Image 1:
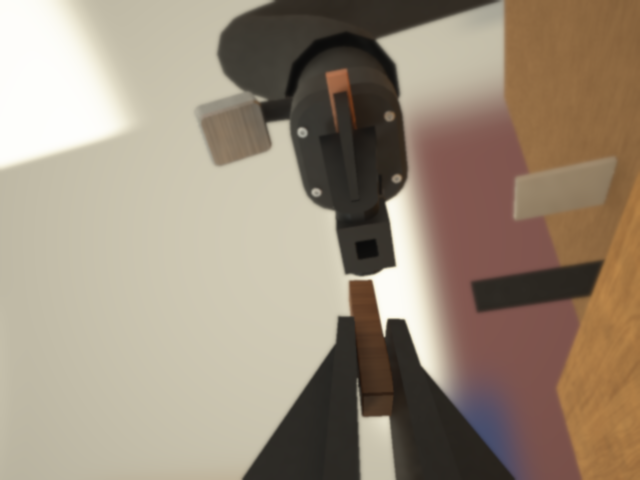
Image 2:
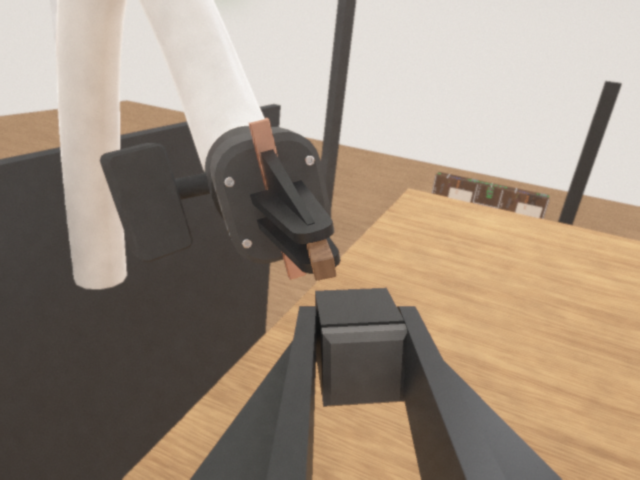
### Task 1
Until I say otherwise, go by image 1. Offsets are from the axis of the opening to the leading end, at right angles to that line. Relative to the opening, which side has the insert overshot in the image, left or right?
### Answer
Left
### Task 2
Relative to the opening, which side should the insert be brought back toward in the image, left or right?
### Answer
Right
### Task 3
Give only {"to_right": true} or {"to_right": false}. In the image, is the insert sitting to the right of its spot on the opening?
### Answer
{"to_right": false}
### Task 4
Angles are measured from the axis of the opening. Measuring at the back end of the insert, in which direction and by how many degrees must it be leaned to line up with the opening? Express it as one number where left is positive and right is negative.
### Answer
+2°
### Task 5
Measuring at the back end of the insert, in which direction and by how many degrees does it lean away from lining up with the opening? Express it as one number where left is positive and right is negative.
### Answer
-2°
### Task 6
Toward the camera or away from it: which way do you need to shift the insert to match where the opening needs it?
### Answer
Away
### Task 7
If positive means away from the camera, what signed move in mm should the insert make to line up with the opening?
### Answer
+4 mm
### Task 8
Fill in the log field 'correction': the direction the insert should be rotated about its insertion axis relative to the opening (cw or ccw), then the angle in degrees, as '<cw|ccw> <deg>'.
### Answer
ccw 9
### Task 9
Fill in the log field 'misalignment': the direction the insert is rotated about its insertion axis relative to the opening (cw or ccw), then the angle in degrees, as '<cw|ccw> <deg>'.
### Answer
cw 9
